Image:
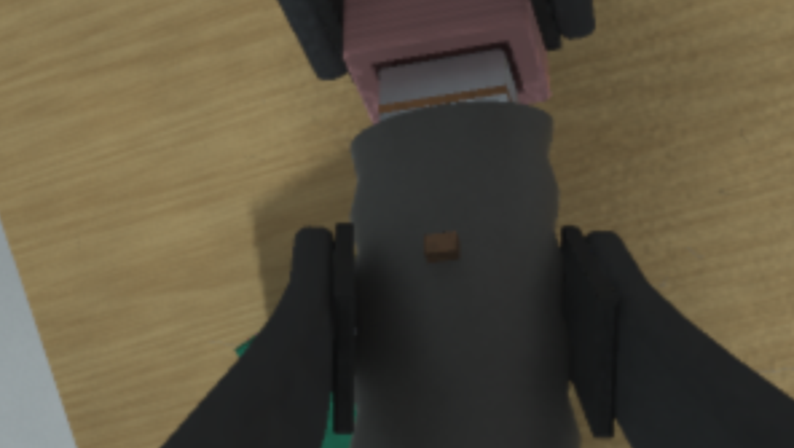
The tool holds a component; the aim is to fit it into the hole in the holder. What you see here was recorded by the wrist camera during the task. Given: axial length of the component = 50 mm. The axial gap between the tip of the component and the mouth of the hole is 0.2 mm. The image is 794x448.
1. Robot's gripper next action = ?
It's lined up and straight, so push it straight in.
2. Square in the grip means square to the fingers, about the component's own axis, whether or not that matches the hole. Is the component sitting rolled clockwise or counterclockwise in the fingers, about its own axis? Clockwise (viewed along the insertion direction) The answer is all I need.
counterclockwise
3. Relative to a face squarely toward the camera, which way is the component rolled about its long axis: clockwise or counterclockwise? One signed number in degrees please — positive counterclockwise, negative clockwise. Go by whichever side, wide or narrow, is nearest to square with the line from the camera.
12
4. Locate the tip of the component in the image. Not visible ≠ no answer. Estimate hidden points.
(448, 79)
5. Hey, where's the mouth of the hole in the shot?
(448, 78)
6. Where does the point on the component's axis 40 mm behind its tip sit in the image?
(461, 398)
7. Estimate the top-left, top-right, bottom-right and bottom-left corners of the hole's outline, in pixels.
(371, 65), (507, 42), (523, 91), (392, 112)
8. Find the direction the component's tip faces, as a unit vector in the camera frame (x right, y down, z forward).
[0.02, -0.78, 0.63]
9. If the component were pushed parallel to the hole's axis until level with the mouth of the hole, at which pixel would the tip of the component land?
(448, 78)
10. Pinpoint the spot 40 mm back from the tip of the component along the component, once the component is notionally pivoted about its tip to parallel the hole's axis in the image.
(462, 398)
